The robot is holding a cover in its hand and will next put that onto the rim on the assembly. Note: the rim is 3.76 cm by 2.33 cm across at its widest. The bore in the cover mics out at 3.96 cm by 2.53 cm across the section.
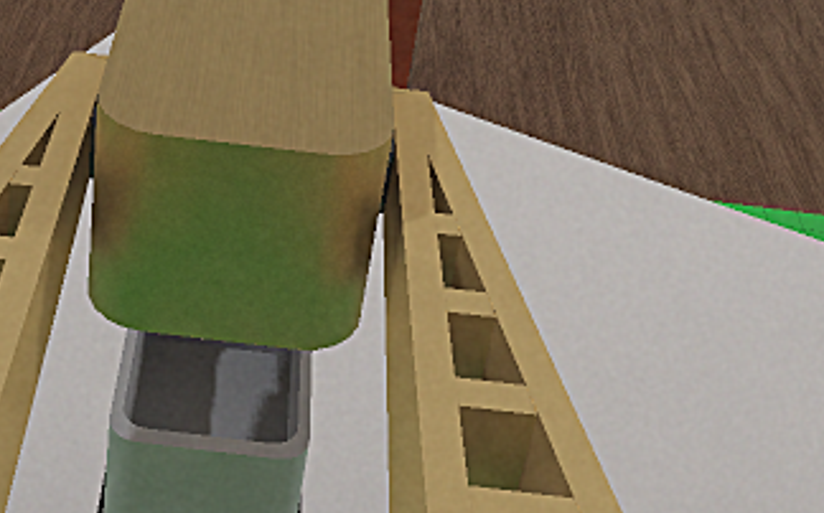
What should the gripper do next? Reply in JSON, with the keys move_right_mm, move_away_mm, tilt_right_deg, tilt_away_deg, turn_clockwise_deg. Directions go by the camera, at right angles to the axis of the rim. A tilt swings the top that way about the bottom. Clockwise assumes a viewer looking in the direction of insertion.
{"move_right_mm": 0.0, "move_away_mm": 0.0, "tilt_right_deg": 0, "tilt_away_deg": 0, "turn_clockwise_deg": 0}
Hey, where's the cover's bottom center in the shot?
[233, 217]
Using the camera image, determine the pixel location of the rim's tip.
[219, 339]
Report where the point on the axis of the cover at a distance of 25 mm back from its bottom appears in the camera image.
[254, 34]
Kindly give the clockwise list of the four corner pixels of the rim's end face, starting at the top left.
[145, 237], [314, 256], [309, 462], [105, 438]
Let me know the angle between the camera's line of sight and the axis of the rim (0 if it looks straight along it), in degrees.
48 degrees
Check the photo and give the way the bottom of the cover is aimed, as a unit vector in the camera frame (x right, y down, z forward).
[-0.09, 0.86, 0.50]
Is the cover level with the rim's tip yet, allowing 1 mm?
No
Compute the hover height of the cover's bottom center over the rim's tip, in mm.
19 mm
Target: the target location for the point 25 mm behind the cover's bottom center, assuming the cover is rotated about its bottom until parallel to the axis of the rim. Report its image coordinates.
[254, 34]
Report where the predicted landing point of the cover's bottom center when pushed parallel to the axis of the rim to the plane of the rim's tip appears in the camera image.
[219, 339]
